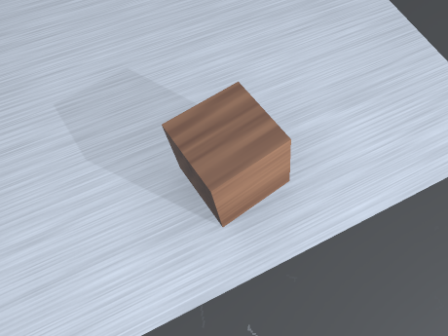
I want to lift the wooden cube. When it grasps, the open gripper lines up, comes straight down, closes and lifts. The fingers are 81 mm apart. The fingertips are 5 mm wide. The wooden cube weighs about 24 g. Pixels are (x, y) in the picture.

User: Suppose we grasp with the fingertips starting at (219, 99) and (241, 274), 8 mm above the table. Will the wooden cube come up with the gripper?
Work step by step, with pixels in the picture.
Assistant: Way in: clear.
The fingers overlap it by 26 mm from their tips.
Width at the pads: 39 mm
Once gripped, the pads press on it about 25° from head-on.
Weight: about 24 g
Center of mass: (230, 154), 2 mm horizontally from the middle of where it's gripped
The pads can hold that.
Answer: Yes
